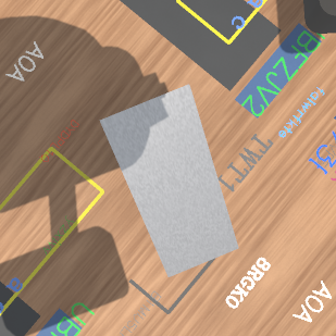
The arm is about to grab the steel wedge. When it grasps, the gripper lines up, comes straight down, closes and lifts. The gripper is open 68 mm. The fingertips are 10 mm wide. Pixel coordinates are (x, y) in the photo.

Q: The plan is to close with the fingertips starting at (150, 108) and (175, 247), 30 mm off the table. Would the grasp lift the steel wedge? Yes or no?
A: No
